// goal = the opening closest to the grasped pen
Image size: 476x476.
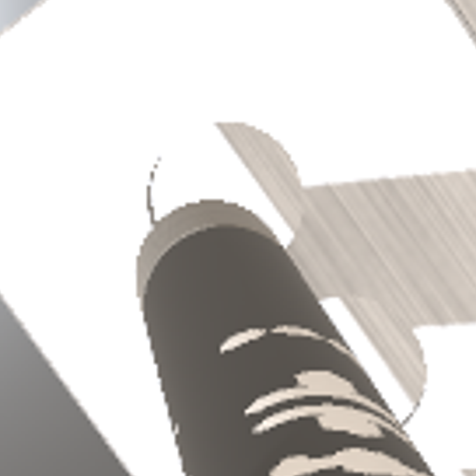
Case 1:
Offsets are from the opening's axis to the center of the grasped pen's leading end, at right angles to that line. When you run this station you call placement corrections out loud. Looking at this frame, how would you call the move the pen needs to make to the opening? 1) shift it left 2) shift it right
2

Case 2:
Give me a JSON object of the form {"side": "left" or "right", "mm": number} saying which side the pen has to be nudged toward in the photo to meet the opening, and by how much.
{"side": "right", "mm": 1}

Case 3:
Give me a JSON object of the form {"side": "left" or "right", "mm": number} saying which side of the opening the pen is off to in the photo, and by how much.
{"side": "left", "mm": 1}

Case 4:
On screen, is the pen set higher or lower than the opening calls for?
lower

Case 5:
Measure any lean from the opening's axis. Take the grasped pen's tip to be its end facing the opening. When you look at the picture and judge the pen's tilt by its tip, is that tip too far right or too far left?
The tip is too far left.

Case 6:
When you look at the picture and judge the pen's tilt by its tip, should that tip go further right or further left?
The tip should go further right.
